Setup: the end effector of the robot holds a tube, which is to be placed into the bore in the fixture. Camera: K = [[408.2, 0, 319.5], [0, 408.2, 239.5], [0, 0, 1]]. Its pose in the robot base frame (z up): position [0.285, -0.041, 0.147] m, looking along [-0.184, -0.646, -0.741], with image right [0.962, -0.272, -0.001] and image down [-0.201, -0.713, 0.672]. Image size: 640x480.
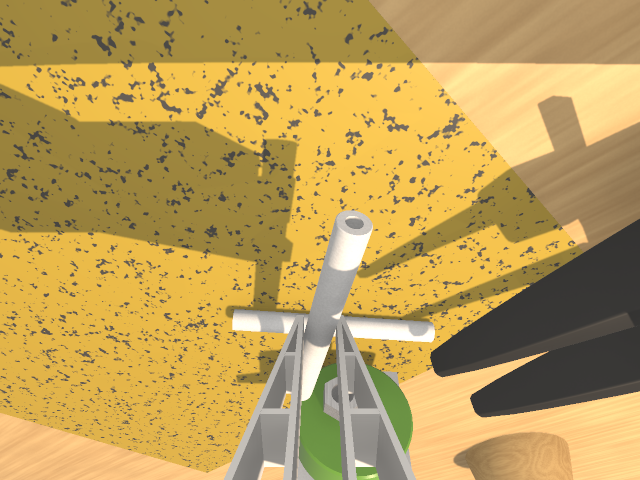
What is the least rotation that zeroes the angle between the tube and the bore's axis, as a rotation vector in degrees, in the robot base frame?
[-3, 1, 6]

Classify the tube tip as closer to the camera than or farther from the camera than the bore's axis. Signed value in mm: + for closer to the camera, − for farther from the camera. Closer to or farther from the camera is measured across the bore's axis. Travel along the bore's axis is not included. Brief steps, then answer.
Tip at (300, 389), bore at (342, 393)
Gap along the axis ≈ 22.9 mm
Pushed straight in, it lands at (299, 410)
Its miss has a component of 24.3 px closer to the camera
Scale that way ≈ 1.76 px/mm
Offset = 24.3 / 1.76 = 13.8 mm
Answer: +13.8

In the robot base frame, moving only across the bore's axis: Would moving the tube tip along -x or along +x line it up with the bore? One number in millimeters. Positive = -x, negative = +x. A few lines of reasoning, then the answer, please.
Move right ≈ 22.0 mm, along [0.93, -0.33, 0.14]
Move farther from the camera ≈ 13.8 mm, along [0.13, -0.05, -0.99]
x: 22.0 × 0.93 + 13.8 × 0.13 = 22.3 mm
Answer: -22.3

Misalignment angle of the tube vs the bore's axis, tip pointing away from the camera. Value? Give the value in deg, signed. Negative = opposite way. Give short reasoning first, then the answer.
If it were straight, the tube would be seen about 28° from end-on
It's seen about 26° from end-on
Its back end leans 28 - 26 = 2° closer to the camera, so its tip points farther from the camera
Answer: +2

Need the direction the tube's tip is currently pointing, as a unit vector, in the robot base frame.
[-0.44, -0.90, -0.05]

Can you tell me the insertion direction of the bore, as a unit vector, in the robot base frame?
[-0.34, -0.94, 0.00]
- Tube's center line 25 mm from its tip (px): (308, 365)
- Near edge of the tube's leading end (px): (298, 400)
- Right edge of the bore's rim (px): (353, 395)
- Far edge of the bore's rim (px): (343, 383)
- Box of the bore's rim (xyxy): [331, 382, 353, 404]
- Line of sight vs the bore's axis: 28 deg
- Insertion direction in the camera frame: [-0.07, 0.74, 0.67]
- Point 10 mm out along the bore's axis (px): (344, 384)
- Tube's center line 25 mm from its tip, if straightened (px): (302, 362)
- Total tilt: 7 deg
